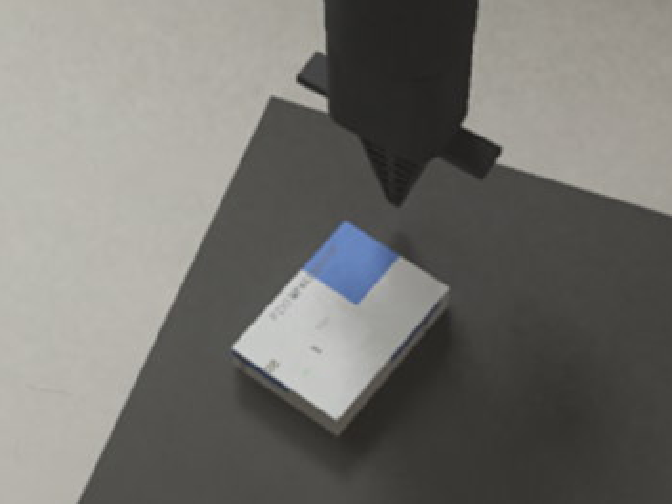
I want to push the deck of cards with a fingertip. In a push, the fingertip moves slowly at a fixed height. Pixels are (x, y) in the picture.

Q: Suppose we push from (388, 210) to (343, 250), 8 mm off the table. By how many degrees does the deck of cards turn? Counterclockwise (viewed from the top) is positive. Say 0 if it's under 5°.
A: 8
